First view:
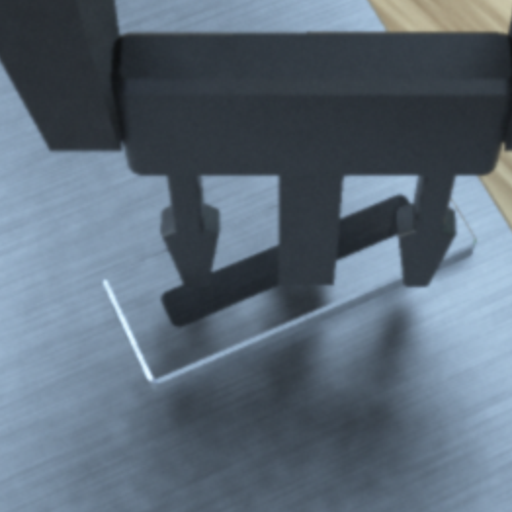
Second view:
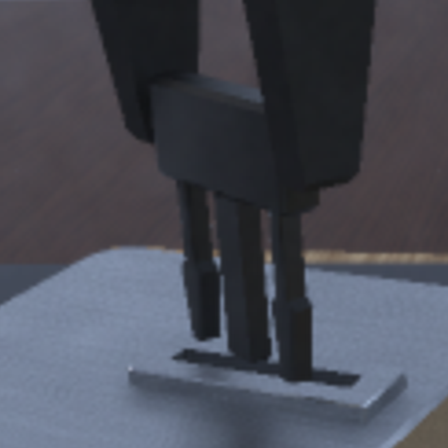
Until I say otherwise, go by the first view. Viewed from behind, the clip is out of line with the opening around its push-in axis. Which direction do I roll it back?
Counterclockwise
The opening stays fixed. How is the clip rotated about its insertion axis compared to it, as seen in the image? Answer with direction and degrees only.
clockwise 25.9 degrees
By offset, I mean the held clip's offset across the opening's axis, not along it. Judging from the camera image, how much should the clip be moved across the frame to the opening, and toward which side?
2 mm toward the left
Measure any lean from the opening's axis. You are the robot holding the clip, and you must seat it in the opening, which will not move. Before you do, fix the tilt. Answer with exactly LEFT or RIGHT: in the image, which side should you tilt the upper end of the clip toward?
RIGHT
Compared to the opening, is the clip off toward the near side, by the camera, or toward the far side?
Toward the near side, 3 mm.
